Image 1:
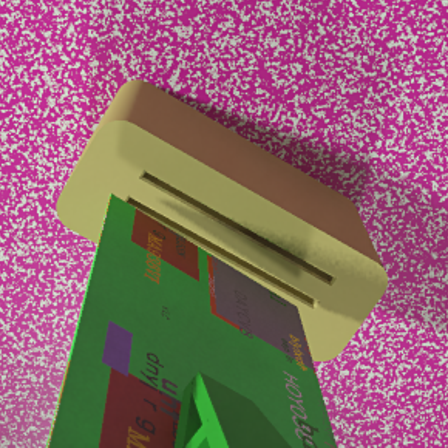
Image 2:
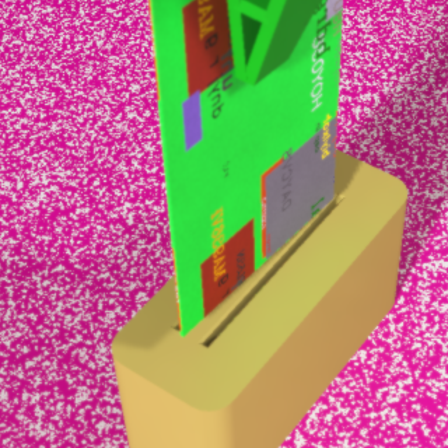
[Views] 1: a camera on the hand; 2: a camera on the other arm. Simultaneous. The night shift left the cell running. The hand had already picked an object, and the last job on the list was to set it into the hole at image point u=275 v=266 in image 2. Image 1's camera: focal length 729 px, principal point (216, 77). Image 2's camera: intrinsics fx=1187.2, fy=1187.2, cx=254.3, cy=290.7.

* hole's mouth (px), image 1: (223, 253)
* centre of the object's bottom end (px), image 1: (205, 252)
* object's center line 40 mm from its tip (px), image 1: (212, 351)
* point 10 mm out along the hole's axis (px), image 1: (224, 273)
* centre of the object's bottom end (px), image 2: (260, 264)
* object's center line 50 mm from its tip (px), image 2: (258, 88)
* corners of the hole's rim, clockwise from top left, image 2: (335, 196), (340, 198), (209, 343), (203, 339)
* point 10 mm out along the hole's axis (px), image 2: (275, 237)
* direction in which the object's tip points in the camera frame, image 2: [0.01, 0.66, 0.75]
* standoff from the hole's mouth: 0.006 m
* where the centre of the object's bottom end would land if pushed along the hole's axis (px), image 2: (261, 279)
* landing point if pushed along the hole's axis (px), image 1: (205, 242)
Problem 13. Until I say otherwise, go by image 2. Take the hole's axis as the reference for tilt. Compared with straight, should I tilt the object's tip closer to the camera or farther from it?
Farther from the camera.
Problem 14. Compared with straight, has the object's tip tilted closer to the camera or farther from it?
Closer to the camera.
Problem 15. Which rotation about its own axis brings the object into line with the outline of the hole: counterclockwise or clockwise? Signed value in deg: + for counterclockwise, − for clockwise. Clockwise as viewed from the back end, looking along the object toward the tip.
3.3
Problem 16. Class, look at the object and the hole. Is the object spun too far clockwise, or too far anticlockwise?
clockwise
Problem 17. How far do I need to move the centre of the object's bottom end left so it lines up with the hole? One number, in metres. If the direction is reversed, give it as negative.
-0.003
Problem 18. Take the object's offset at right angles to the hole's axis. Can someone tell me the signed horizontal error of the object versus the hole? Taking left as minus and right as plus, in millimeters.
-3 mm
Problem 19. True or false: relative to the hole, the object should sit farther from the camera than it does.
True
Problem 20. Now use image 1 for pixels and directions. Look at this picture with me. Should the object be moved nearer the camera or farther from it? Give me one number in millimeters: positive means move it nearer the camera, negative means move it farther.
-3 mm
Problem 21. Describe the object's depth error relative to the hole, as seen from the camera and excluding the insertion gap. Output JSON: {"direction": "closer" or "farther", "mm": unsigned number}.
{"direction": "closer", "mm": 3}
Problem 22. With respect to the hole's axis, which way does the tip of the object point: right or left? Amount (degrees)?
left, 2.3°
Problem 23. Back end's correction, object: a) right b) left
b
